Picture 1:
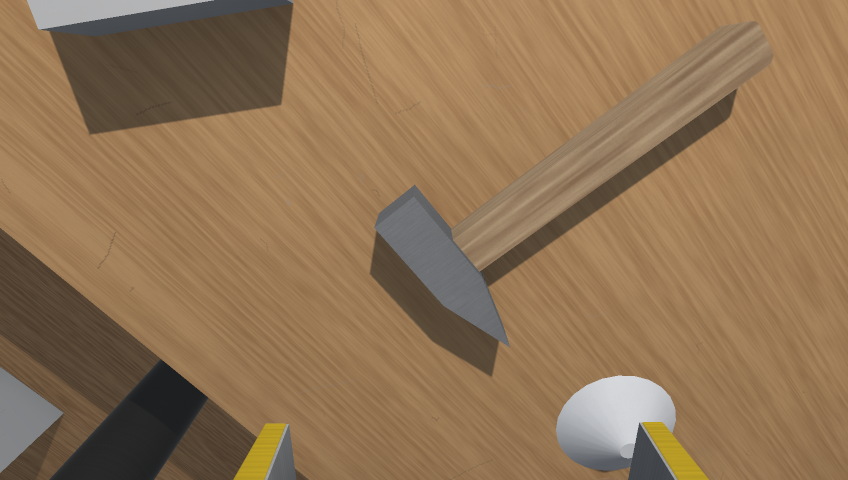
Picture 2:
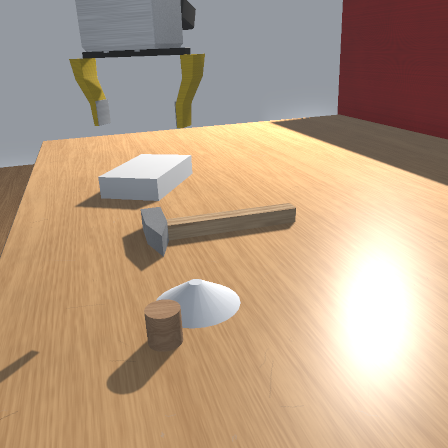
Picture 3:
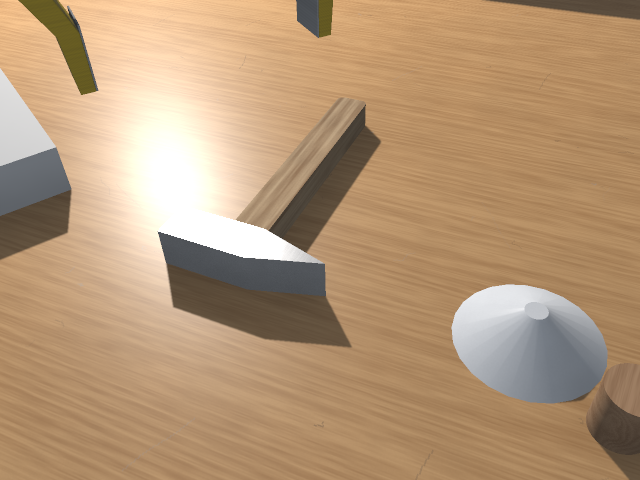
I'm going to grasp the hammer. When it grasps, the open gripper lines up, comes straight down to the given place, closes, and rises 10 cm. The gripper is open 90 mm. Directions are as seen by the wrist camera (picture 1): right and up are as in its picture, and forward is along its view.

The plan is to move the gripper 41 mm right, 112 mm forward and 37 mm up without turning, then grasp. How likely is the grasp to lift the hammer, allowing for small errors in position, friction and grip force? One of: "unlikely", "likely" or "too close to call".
unlikely
